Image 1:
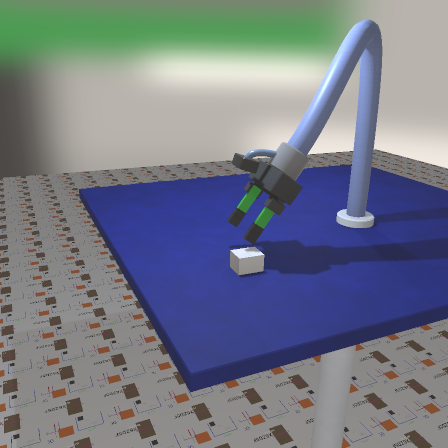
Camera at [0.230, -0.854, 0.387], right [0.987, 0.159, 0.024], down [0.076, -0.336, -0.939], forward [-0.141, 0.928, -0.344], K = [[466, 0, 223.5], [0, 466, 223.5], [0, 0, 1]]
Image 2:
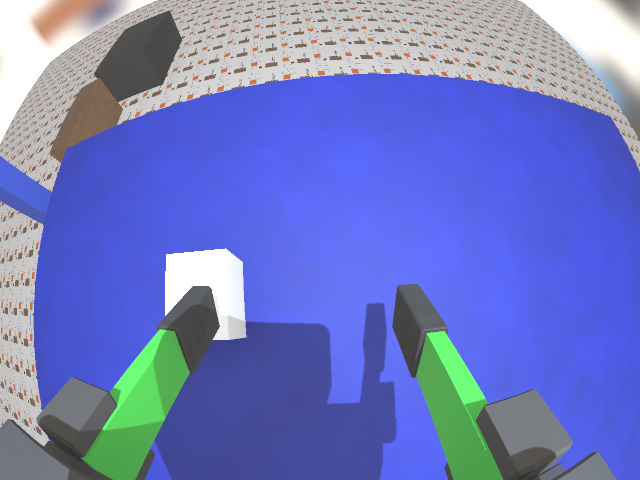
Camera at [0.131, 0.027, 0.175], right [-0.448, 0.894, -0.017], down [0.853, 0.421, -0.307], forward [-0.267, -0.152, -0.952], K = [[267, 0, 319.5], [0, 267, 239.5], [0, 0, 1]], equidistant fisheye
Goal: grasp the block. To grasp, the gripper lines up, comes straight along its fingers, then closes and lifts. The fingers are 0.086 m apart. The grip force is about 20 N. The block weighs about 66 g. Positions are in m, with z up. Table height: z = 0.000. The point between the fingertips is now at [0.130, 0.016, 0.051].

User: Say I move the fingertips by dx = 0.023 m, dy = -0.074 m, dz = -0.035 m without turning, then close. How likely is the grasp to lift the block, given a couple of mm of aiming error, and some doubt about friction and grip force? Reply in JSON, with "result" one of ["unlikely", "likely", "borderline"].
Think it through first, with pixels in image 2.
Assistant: Open fingertips: [142, 285] and [253, 290]
Their height above the table: 0.016 m
Way in: clear.
The fingers overlap it by 0.030 m from their tips.
Width at the pads: 0.041 m
Once gripped, the pads press on it head-on.
Weight: about 66 g
Center of mass: [206, 298]
The pads can hold that.
Answer: {"result": "likely"}
